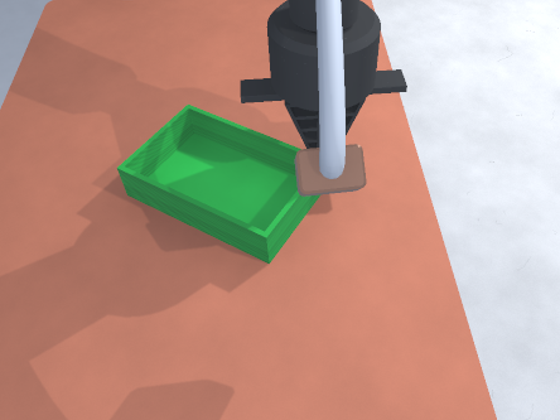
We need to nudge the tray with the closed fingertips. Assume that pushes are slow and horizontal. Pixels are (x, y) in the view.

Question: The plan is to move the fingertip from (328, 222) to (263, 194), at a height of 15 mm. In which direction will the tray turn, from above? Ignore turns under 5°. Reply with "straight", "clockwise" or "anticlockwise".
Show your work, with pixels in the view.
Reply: In the view, it goes mostly left.
The center of mass is at (226, 182). Projected to the push's height, it's at (225, 178).
The push's line passes through the center of mass.
Pushing left, through the center of mass, slides it with almost no turn.
Answer: straight
